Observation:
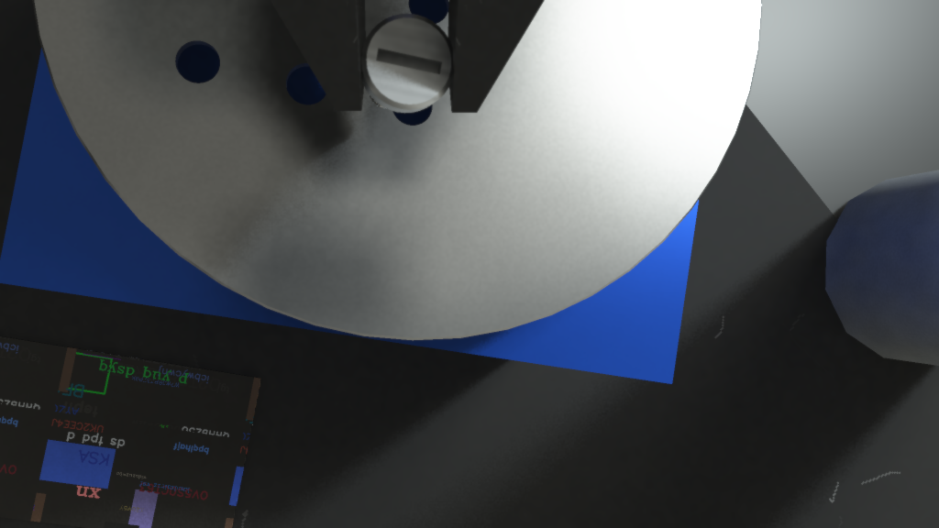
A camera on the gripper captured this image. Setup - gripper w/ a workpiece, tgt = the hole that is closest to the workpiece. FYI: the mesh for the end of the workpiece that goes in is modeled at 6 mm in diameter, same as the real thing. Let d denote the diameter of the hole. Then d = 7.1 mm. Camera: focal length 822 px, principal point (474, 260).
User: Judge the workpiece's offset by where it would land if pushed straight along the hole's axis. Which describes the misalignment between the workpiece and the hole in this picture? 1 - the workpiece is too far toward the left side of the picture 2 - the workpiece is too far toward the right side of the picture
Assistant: 1
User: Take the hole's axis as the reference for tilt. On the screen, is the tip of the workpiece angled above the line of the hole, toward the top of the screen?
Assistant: Yes
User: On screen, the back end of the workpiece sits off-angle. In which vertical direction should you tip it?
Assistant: Up
